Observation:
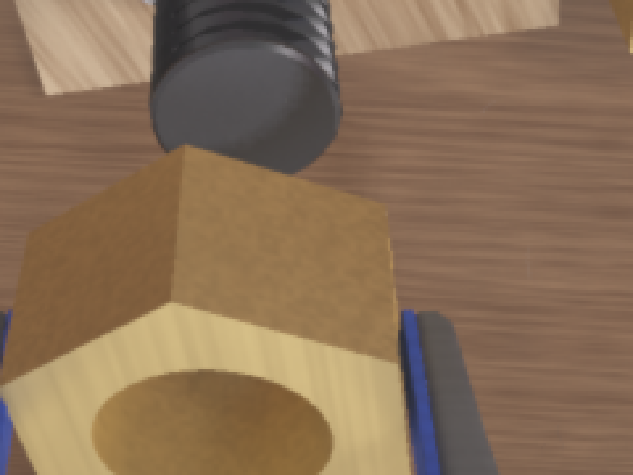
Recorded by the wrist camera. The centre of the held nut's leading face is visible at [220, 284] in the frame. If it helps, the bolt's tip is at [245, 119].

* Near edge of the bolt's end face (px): [244, 48]
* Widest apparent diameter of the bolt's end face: 179 px
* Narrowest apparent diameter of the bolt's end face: 136 px
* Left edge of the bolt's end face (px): [156, 121]
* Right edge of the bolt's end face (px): [335, 118]
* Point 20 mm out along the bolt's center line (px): [249, 238]
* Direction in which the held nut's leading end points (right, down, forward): [0.05, -0.68, 0.73]
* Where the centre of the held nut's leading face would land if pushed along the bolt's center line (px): [219, 158]
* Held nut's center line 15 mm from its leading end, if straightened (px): [221, 393]
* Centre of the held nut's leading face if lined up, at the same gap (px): [249, 244]

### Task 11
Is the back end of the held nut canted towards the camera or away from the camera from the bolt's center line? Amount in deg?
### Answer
2° away

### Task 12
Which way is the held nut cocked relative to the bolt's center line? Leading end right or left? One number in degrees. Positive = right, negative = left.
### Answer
3

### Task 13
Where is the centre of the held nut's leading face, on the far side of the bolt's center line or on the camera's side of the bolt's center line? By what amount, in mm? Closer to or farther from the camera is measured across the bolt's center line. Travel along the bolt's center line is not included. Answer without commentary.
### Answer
6 mm to the far side

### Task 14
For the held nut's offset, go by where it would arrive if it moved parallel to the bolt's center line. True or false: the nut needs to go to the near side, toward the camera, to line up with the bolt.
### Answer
True
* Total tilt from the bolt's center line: 4°
